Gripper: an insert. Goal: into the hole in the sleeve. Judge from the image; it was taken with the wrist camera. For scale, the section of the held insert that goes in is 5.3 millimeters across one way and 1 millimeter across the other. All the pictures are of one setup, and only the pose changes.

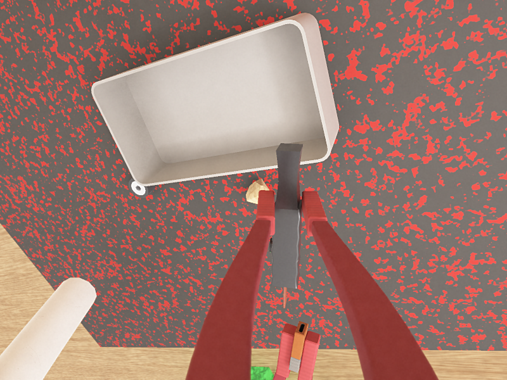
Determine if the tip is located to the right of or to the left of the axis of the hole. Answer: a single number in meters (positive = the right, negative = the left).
-0.0097
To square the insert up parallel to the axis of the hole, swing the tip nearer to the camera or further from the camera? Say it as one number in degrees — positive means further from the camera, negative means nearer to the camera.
1
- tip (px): [284, 304]

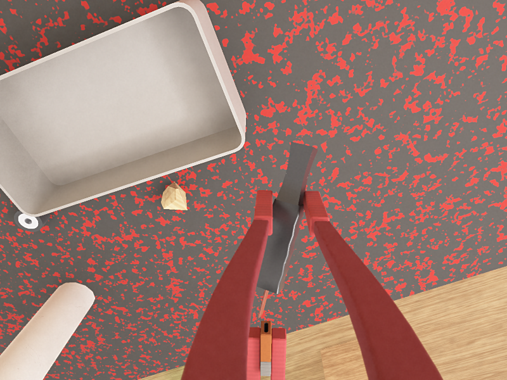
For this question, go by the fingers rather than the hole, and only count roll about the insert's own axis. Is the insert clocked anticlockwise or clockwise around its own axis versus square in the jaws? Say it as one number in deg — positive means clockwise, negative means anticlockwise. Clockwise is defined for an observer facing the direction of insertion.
15
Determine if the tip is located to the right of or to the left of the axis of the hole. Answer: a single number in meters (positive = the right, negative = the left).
-0.0027
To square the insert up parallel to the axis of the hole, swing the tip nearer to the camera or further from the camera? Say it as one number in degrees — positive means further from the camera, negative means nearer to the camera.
16
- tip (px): [260, 315]

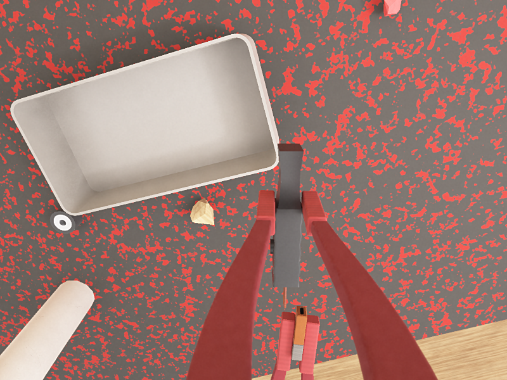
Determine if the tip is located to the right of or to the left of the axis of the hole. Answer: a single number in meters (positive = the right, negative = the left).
-0.0084
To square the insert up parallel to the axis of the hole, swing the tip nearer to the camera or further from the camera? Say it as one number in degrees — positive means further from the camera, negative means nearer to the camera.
-7
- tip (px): [284, 304]

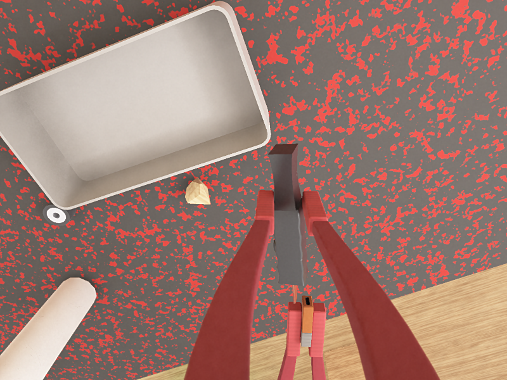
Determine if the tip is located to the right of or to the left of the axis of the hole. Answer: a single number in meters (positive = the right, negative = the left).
-0.0058
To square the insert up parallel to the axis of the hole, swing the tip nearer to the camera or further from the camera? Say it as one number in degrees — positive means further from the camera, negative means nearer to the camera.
-4
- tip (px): [295, 300]

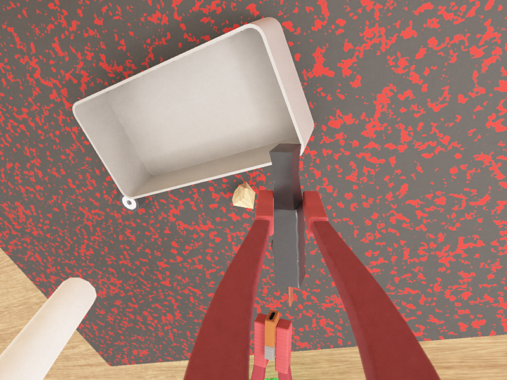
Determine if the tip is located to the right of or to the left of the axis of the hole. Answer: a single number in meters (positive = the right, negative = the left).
0.0089
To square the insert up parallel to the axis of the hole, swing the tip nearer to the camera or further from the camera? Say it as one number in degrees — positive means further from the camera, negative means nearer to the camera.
-1
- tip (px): [291, 303]

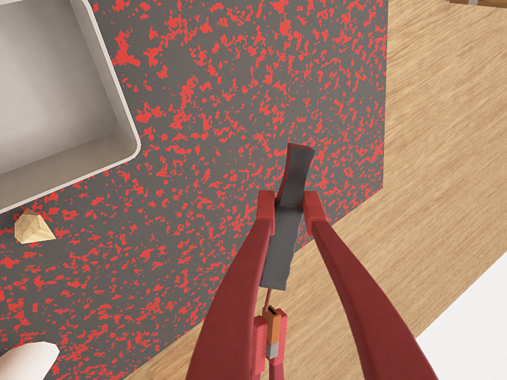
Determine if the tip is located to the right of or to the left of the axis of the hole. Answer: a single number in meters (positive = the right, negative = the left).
-0.0029
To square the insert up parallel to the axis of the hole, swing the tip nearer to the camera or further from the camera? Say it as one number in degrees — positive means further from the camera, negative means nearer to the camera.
5
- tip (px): [265, 309]

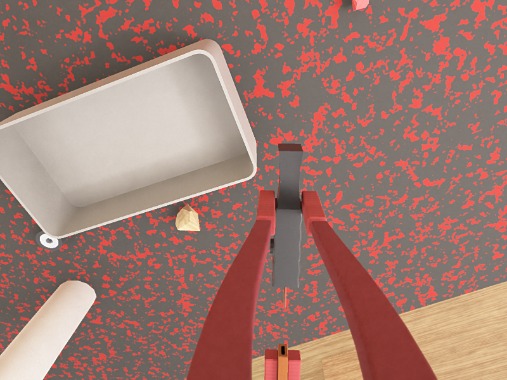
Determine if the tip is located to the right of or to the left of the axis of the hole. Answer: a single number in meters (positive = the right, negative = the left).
0.0000
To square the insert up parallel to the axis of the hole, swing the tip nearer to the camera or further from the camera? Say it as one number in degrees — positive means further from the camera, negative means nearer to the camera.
0
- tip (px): [284, 304]

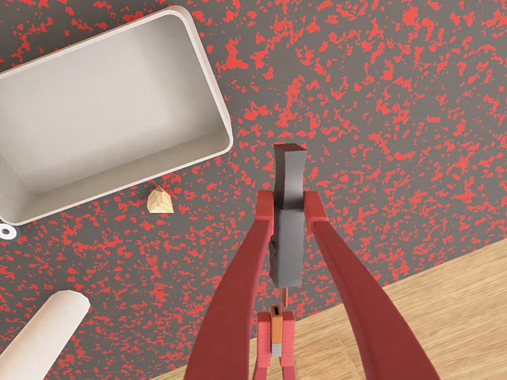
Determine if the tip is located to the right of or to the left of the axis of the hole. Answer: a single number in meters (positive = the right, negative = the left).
0.0037
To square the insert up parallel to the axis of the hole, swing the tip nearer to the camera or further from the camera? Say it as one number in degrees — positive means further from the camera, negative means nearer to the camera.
0
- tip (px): [284, 304]
